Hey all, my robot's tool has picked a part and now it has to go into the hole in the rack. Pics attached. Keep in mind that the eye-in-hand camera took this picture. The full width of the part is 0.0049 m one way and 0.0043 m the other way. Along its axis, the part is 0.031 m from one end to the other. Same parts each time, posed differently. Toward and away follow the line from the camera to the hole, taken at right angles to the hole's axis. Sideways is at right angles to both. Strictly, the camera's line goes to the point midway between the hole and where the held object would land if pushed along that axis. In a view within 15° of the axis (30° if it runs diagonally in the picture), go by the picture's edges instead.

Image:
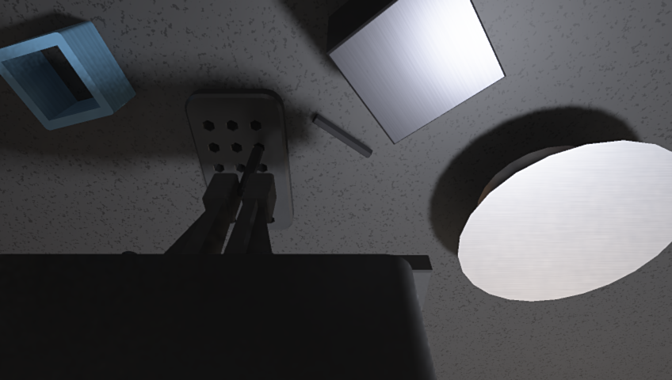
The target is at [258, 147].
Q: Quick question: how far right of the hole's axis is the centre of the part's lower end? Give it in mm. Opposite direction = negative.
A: 0
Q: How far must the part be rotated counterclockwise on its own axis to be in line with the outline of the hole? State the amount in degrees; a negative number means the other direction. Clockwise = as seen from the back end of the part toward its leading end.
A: 0
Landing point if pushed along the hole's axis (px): [258, 147]
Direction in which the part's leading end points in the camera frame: [0.00, -0.60, 0.80]

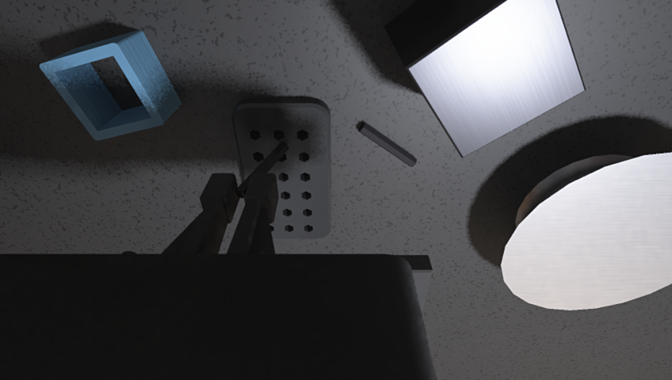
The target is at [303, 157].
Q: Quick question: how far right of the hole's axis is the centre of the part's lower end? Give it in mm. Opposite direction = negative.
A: -9
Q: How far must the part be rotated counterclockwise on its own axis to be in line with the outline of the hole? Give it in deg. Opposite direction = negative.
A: -16
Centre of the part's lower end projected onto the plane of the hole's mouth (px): [284, 144]
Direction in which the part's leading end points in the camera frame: [0.45, -0.65, 0.61]
